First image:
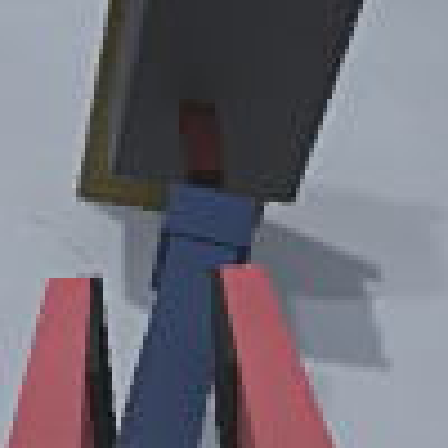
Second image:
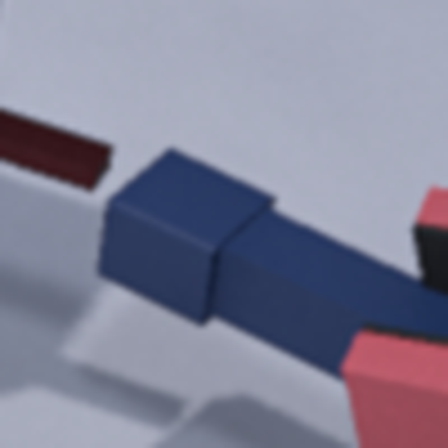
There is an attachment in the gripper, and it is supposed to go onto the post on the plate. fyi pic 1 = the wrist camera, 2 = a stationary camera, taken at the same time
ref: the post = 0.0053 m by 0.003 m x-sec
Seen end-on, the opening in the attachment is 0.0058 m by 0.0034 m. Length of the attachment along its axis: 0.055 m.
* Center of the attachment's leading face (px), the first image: (210, 221)
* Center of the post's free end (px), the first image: (205, 178)
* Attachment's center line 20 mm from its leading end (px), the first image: (191, 301)
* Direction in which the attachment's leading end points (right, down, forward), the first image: [0.15, -0.71, 0.69]
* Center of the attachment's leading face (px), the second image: (132, 210)
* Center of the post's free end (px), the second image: (104, 169)
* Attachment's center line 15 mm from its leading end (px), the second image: (259, 271)
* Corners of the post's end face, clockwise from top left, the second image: (115, 144), (111, 168), (93, 194), (97, 170)
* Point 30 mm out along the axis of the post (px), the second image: (389, 265)
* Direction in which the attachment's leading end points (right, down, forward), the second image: [-0.75, -0.36, 0.55]
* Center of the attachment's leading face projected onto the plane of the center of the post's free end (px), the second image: (103, 200)
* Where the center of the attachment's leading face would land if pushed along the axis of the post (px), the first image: (209, 208)
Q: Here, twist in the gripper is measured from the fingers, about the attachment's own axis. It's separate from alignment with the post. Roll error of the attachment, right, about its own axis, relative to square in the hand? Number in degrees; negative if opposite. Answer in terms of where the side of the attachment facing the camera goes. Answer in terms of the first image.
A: 12.1
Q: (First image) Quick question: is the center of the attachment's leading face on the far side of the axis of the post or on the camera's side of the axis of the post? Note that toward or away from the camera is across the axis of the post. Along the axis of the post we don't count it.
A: Far side
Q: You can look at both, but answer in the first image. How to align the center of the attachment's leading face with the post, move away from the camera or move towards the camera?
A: Towards
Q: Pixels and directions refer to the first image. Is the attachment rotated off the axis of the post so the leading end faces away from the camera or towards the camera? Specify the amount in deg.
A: 4.6 deg away
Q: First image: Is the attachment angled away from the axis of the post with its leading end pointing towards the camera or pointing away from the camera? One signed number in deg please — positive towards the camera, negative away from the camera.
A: -4.6
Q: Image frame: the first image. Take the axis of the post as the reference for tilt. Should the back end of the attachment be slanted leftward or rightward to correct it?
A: It should be slanted rightward.
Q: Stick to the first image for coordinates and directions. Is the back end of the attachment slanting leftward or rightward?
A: It slants leftward.
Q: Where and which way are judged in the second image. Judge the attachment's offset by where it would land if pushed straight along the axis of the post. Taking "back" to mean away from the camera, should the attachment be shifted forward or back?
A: forward
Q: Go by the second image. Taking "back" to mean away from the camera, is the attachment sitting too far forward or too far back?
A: too far back
